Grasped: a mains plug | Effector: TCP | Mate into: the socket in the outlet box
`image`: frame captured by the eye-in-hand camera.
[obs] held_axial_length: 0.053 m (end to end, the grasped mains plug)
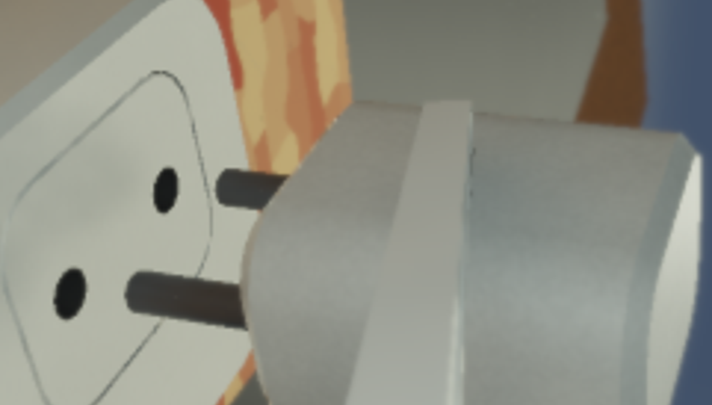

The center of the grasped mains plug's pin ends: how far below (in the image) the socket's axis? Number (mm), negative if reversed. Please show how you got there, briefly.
Tip at (180, 235), socket at (121, 239)
Gap along the axis ≈ 6.0 mm
Pushed straight in, it lands at (130, 228)
Its miss has a component of 11.7 px toward the top of the picture
Scale that way ≈ 9.37 px/mm
Offset = 11.7 / 9.37 = 1.2 mm
Answer: -1.2
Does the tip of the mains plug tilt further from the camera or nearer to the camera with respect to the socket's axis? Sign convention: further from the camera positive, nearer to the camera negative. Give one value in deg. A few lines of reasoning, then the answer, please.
If it were straight, the mains plug would be seen about 60° from end-on
It's seen about 60° from end-on
Its tail end leans 60 - 60 = 0°
Answer: 0
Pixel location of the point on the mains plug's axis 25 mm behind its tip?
(399, 265)
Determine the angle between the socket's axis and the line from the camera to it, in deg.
58
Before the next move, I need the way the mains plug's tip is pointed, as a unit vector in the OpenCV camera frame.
[-0.96, -0.11, 0.25]
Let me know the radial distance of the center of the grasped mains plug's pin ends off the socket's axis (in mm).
2.0
